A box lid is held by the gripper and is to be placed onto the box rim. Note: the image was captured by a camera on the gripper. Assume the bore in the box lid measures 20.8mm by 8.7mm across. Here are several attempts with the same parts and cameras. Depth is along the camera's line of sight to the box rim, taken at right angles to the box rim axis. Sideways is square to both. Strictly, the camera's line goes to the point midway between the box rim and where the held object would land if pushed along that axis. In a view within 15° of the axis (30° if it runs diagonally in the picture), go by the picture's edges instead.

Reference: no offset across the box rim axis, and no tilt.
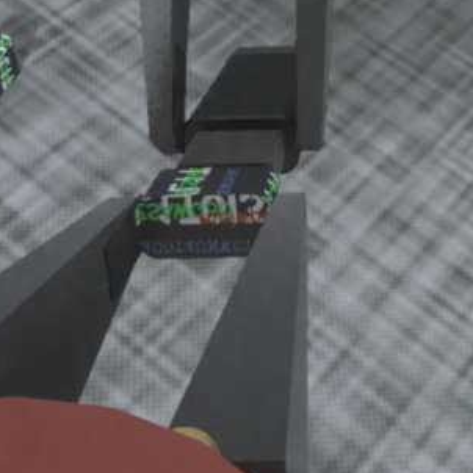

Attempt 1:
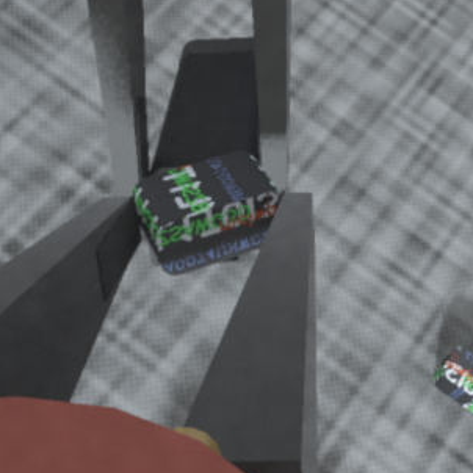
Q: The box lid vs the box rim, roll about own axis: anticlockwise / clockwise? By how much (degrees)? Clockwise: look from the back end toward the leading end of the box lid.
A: 0°
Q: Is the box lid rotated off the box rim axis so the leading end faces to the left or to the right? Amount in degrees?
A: Left, 25°
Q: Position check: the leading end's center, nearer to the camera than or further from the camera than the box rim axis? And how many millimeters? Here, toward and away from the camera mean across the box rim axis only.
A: Nearer, 20.2 mm
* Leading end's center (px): [196, 189]
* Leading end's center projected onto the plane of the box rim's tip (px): [200, 168]

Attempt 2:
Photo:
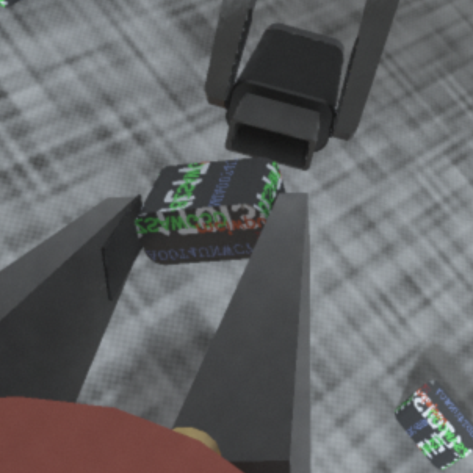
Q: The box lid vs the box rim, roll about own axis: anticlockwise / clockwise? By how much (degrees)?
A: Anticlockwise, 25°
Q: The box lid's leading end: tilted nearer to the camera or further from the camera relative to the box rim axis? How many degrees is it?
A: Nearer, 15°
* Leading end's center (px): [222, 186]
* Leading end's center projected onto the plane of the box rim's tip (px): [243, 139]

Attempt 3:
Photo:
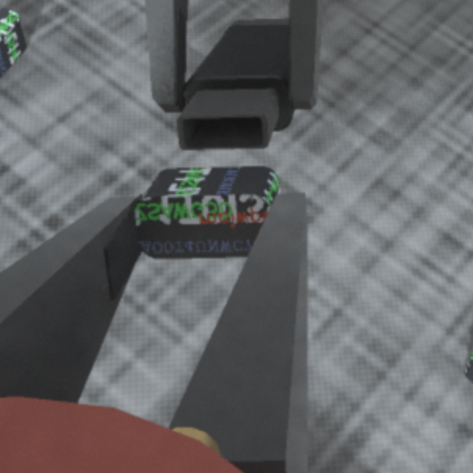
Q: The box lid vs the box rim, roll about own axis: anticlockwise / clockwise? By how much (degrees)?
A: 0°
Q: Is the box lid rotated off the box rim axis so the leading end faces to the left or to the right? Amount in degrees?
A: 0°
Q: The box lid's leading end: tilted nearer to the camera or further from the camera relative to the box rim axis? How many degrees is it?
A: 0°
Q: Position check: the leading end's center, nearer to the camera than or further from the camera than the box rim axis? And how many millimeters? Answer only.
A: Further, 3.4 mm
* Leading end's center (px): [218, 195]
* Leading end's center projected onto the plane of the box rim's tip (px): [236, 155]

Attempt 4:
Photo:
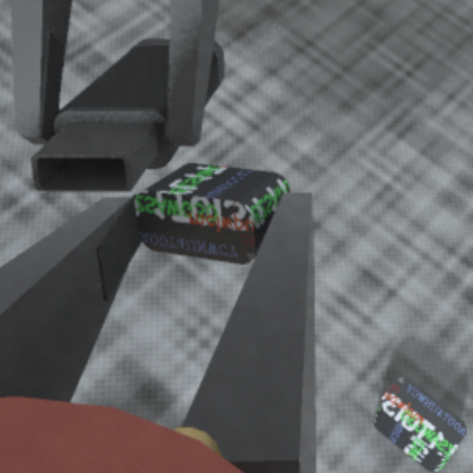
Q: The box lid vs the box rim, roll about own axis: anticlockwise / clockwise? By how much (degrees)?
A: Anticlockwise, 2°
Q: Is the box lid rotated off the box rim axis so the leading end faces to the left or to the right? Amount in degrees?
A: Right, 21°
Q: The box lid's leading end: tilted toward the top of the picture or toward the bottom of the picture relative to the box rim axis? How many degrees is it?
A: Up, 1°
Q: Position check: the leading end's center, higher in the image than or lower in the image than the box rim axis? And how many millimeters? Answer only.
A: Lower, 2.7 mm
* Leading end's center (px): [235, 196]
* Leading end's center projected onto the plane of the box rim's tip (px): [239, 186]

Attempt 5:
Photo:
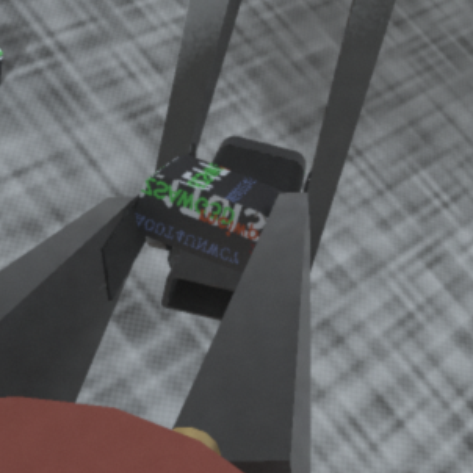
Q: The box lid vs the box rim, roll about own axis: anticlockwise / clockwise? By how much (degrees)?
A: Clockwise, 5°
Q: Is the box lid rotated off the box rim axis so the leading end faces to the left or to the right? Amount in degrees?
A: Right, 8°
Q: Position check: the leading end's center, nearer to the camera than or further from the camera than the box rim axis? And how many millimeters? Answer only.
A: Nearer, 22.4 mm
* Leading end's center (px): [225, 199]
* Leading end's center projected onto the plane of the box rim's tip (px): [226, 196]

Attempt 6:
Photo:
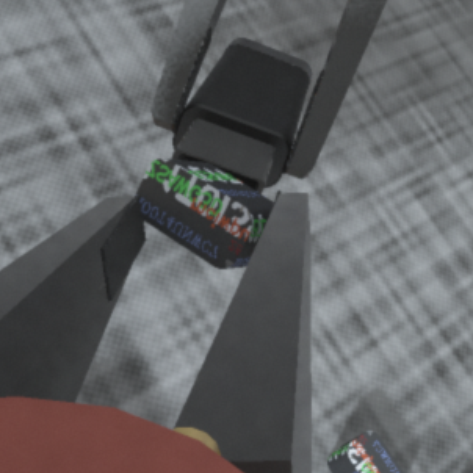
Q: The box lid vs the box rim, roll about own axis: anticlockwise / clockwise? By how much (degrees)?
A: Clockwise, 2°
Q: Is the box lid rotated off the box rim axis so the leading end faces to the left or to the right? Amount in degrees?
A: Right, 29°
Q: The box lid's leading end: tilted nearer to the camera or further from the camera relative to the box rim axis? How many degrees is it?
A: Further, 12°
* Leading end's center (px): [234, 213]
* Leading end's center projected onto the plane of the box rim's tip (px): [242, 191]

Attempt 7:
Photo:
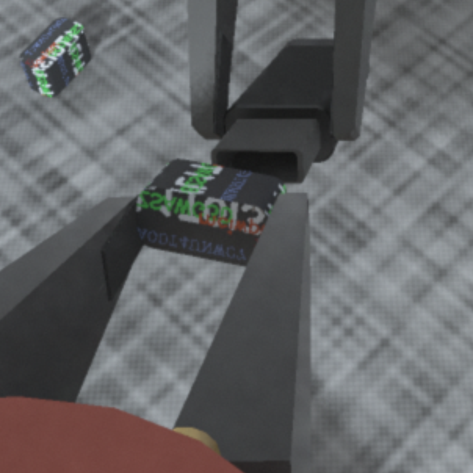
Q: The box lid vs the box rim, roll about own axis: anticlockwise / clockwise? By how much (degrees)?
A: Clockwise, 11°
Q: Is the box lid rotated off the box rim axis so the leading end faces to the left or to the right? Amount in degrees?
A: 0°
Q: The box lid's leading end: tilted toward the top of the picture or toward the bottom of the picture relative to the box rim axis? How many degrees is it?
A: 0°
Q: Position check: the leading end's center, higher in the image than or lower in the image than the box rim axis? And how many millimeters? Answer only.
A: Lower, 0.2 mm
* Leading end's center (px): [224, 195]
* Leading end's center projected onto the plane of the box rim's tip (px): [244, 167]
